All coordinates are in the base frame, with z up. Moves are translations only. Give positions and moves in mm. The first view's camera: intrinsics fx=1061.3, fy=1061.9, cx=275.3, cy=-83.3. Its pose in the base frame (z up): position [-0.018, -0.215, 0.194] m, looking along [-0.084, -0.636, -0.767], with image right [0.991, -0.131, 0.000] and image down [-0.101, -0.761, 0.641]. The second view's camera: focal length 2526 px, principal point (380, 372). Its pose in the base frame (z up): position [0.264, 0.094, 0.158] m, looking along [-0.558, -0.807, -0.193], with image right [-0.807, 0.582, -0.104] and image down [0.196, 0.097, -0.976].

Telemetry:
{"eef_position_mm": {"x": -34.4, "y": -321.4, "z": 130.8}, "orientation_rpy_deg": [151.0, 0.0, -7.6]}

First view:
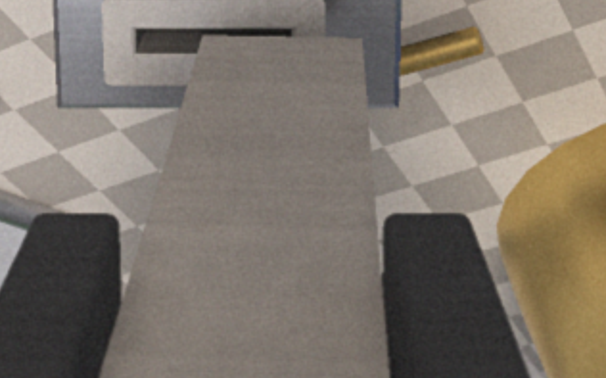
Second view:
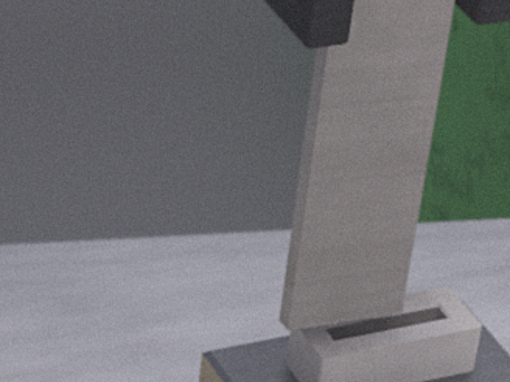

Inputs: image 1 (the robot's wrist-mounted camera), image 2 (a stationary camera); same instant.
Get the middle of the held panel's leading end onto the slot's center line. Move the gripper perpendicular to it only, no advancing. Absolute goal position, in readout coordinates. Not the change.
{"x": -46.6, "y": -320.0, "z": 130.9}
